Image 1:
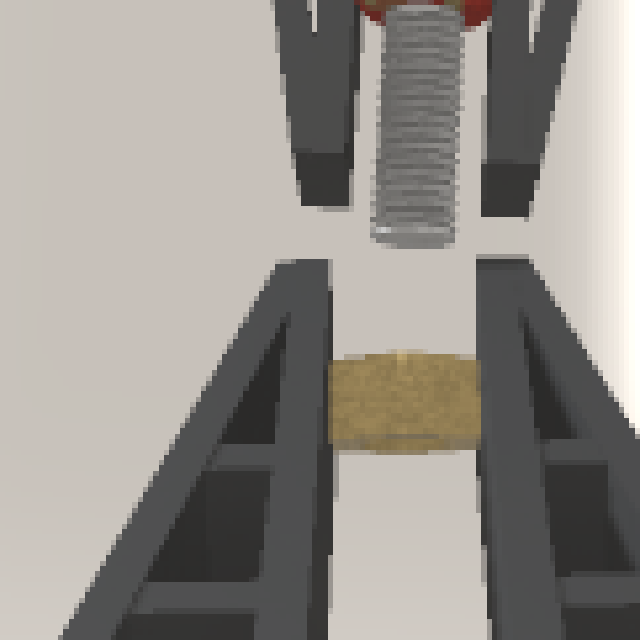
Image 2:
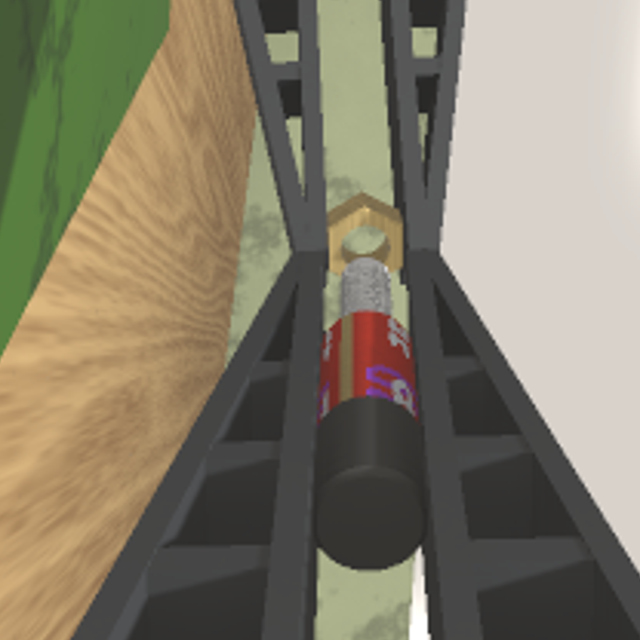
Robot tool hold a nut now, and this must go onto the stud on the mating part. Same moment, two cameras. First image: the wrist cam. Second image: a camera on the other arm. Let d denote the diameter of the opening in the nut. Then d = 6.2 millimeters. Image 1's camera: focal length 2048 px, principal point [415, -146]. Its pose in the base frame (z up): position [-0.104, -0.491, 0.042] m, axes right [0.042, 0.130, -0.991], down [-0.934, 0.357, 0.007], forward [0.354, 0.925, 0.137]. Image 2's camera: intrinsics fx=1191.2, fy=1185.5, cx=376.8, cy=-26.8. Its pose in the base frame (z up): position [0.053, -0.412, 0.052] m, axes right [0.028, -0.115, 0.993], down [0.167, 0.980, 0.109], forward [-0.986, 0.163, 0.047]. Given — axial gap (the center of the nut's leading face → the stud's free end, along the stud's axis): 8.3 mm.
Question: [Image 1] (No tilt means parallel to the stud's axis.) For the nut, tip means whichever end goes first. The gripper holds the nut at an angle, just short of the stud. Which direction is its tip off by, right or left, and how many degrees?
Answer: Left, 3.9 degrees
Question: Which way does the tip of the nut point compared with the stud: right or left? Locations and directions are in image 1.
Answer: Left
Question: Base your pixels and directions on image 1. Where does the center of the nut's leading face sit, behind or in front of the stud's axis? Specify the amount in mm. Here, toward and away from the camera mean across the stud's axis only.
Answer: 0 mm
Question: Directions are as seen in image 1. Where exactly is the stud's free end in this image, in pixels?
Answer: [412, 240]
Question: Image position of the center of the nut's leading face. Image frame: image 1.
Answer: [404, 364]
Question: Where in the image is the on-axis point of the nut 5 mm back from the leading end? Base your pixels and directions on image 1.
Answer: [405, 443]
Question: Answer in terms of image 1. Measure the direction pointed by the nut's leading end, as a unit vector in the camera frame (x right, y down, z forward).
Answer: [-0.02, -0.92, 0.40]
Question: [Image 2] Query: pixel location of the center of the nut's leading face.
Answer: [365, 248]
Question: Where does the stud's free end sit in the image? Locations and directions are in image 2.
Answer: [365, 279]
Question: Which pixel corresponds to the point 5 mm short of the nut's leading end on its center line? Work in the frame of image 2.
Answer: [362, 231]
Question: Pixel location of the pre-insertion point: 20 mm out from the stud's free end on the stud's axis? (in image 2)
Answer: [364, 210]
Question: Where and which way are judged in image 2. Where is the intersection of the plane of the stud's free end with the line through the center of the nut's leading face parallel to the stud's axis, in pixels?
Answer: [366, 279]
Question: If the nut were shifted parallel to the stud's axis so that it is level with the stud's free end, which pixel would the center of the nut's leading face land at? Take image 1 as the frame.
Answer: [411, 240]
